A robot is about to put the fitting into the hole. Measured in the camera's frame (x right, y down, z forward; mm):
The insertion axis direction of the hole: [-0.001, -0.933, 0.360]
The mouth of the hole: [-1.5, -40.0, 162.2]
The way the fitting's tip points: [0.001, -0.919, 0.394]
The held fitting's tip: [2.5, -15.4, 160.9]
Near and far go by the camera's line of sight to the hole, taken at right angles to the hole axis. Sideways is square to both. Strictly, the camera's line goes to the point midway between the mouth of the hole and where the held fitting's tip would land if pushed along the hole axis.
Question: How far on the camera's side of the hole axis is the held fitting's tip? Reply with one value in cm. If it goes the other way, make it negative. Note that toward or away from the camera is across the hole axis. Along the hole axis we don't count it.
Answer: -0.77
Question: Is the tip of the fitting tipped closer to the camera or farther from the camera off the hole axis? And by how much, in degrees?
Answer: 2 degrees farther
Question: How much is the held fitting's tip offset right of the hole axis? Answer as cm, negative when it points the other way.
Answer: 0.39
